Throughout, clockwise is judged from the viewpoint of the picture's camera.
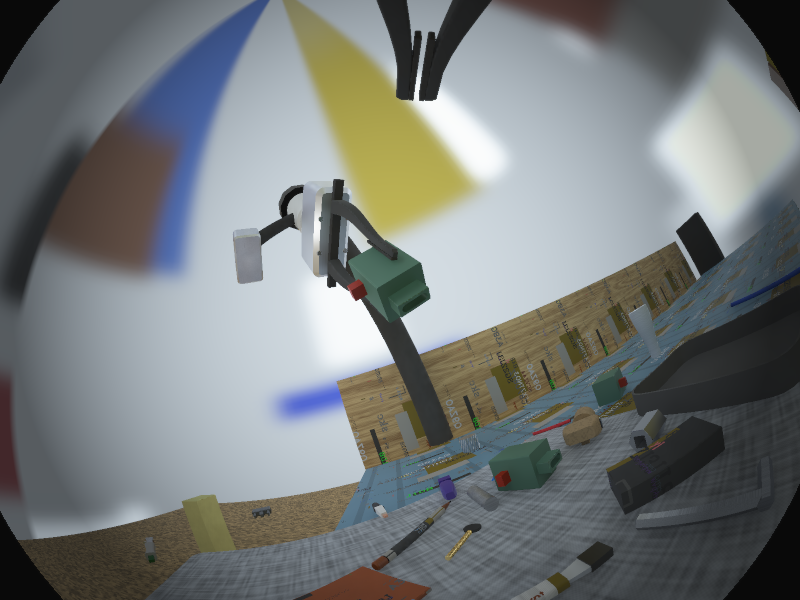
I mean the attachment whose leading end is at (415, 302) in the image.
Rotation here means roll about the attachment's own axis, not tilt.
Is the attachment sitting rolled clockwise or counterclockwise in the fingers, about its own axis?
counterclockwise

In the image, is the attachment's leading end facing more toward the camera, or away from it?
toward

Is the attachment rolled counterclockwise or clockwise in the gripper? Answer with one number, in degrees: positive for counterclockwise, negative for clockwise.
25.5
